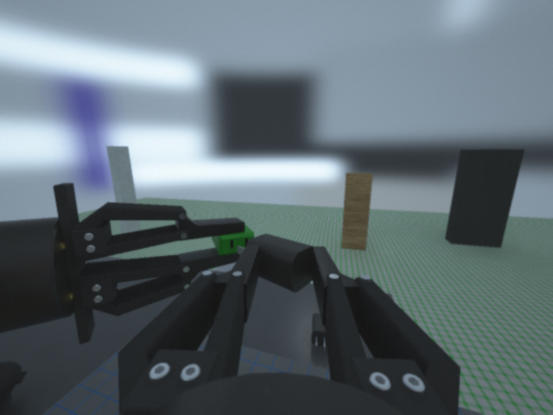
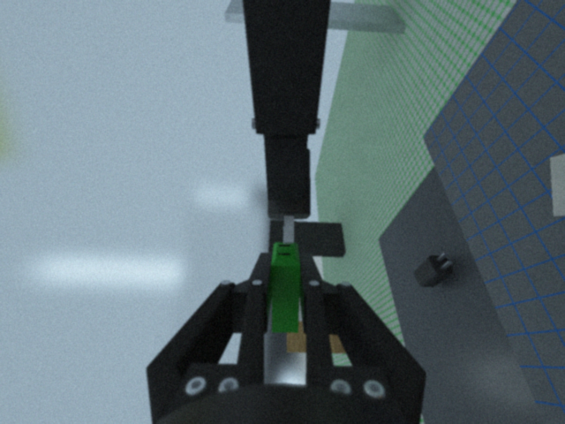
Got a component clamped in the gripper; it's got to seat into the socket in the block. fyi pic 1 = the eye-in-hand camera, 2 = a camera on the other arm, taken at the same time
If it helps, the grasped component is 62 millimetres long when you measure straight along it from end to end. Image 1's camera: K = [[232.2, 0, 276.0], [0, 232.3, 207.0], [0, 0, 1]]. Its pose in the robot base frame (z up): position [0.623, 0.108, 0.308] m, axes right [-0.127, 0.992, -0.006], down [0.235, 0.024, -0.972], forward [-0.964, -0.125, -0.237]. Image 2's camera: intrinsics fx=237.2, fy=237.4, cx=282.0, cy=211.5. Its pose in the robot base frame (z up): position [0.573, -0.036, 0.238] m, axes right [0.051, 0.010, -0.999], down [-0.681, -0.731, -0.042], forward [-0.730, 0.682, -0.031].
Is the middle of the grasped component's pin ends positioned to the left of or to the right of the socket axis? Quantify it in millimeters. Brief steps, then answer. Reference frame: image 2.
Tip at (288, 243), socket at (284, 249)
Gap along the axis ≈ 3.2 mm
Pushed straight in, it lands at (288, 247)
Its miss has a component of 4.5 px to the right
Scale that way ≈ 1.51 px/mm
Offset = 4.5 / 1.51 = 3.0 mm
So: Right, 3.0 mm
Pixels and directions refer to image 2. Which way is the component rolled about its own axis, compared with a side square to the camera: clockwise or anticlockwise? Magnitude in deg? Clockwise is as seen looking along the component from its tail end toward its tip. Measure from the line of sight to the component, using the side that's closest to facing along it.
Anticlockwise, 2°
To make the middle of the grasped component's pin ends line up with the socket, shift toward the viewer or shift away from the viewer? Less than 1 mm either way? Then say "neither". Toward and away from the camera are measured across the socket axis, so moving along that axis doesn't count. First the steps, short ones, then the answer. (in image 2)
Image 2: tip at (288, 243), socket at (284, 249)
Image 1: tip at (243, 247), socket at (239, 243)
Let g be the gap along the axis, d the offset away from image 2's camera, and s the offset to the right in image 2
s ≈ 3.0 mm
In image 2 it looks 4.1 mm out along the axis: 0.9 g + 0.44 d = 4.1
In image 1 it looks 0.7 mm across the axis (right is positive): 0.83 d - 0.56 s = 0.7
Solving: g = 3.2 mm, d = 2.9 mm
So: Toward
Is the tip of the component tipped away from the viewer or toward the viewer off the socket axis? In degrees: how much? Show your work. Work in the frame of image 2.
If it were straight, the component would be seen about 66° from end-on
It's seen about 92° from end-on
Its tail end leans 92 - 66 = 26° away from the viewer, so its tip points toward the viewer
So: Toward, 26°
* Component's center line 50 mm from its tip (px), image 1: (290, 263)
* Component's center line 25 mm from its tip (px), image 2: (288, 206)
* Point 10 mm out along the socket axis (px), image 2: (284, 235)
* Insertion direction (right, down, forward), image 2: [0.00, 0.96, 0.29]
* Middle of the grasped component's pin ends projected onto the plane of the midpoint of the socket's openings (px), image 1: (242, 246)
